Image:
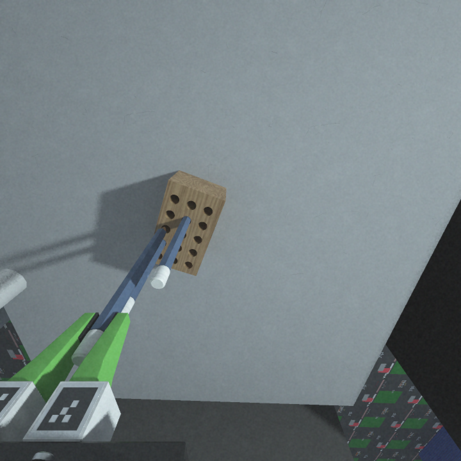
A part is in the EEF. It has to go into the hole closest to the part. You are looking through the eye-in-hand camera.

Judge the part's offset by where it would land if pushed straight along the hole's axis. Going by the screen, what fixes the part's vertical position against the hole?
Bring it lower
